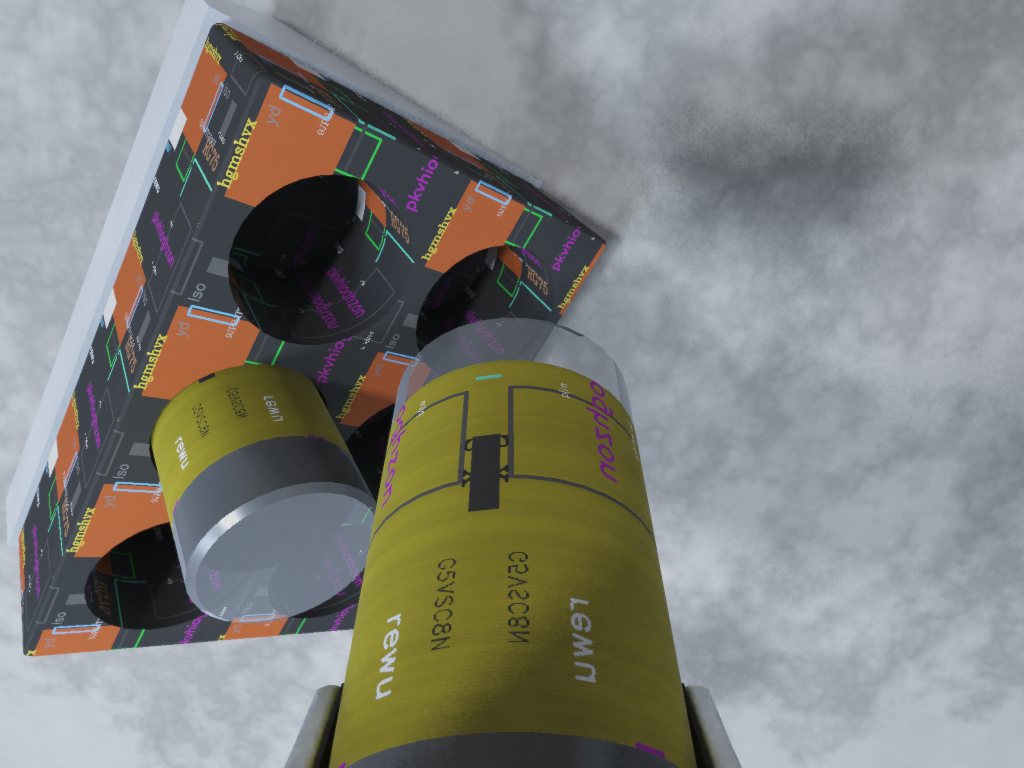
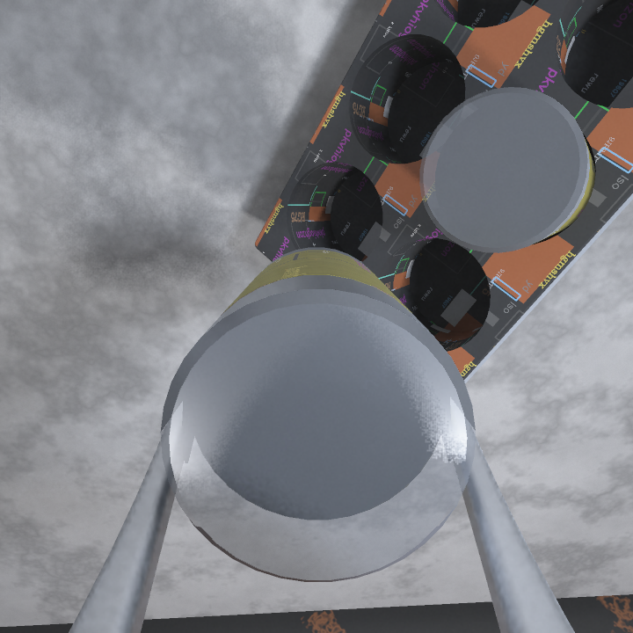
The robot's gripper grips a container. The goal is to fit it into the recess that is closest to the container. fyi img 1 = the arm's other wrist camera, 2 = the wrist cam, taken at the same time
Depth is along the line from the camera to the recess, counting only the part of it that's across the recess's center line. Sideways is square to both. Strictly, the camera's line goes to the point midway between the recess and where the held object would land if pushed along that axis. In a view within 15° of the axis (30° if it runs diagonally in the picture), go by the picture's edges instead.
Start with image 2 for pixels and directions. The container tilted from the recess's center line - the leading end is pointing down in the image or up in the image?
up
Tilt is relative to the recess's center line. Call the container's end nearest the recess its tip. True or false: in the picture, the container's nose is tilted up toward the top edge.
True
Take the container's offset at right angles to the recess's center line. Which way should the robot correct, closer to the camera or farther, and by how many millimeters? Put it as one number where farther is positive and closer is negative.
-16.4 mm
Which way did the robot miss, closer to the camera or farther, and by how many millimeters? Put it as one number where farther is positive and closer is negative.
+16.4 mm
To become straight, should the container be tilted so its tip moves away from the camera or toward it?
It should be tilted so its tip moves toward the camera.
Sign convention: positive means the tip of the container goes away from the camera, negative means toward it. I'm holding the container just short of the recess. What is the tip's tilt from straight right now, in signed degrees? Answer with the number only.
27
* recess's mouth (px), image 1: [327, 265]
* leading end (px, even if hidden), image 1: [512, 404]
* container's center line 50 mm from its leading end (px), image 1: [512, 596]
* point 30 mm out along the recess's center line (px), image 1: [363, 318]
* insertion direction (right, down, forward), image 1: [-0.49, -0.57, 0.66]
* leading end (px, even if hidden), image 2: [316, 319]
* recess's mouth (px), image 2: [430, 296]
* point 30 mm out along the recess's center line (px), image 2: [409, 306]
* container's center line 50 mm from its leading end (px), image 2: [316, 357]
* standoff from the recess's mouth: 7.69 cm
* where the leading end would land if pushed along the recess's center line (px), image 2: [392, 290]
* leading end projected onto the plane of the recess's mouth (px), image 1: [388, 253]
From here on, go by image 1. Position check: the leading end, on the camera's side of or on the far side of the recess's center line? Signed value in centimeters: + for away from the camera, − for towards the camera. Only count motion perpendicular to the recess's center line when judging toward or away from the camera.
0.92
